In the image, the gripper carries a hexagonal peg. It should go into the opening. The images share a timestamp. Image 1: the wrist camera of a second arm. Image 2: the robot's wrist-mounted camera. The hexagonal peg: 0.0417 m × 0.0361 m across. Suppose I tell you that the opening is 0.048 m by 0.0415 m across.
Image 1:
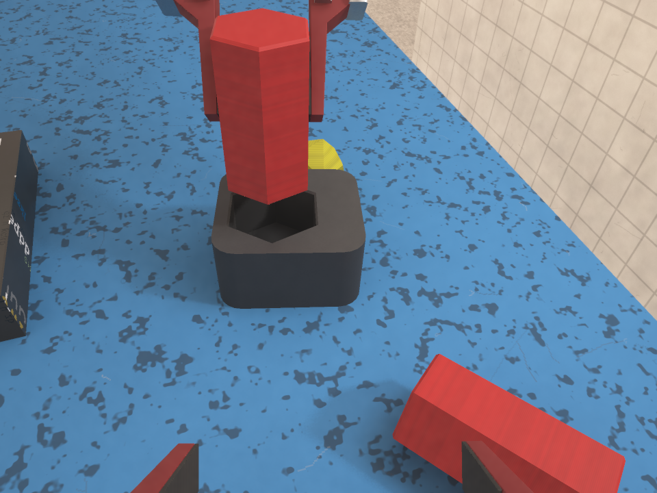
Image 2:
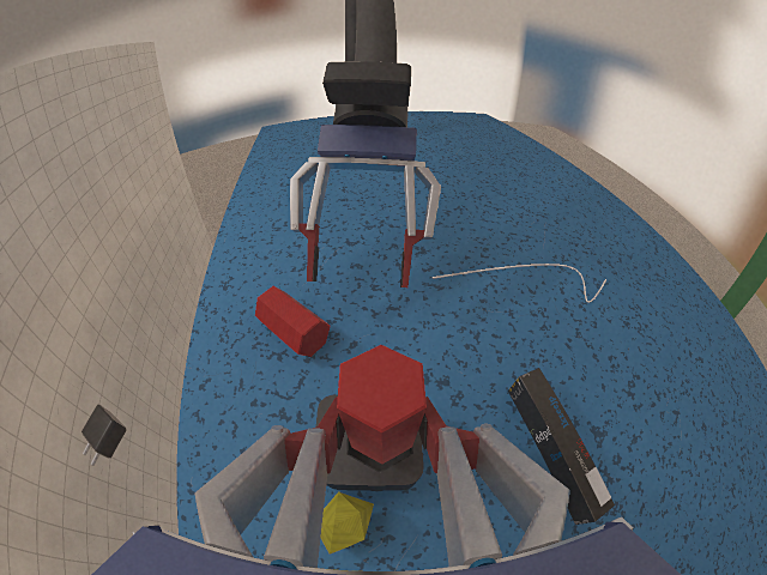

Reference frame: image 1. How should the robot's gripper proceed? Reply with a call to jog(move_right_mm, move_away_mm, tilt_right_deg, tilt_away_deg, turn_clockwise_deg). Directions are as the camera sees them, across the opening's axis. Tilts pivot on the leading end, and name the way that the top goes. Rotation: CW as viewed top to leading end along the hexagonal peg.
jog(1.3, -1.7, 0, 0, 0)
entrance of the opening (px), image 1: [273, 208]
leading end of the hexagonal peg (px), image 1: [268, 178]
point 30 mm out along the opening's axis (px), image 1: [270, 157]
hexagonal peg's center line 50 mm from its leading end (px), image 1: [263, 77]
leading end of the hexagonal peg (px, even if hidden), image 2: [381, 432]
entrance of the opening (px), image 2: [379, 437]
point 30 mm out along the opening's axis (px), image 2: [379, 423]
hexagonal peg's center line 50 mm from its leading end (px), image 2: [381, 402]
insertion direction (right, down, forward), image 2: [0.00, 0.70, 0.72]
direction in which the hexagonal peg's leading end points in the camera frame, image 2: [0.00, 0.70, 0.72]
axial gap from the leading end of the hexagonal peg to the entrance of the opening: 16.9 mm
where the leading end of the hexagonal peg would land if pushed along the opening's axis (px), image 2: [381, 439]
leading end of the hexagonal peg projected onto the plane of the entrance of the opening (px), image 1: [270, 206]
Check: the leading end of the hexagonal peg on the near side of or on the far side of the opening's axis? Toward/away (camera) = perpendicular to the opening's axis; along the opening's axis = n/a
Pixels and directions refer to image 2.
near side
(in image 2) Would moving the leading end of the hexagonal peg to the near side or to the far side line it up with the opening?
far side
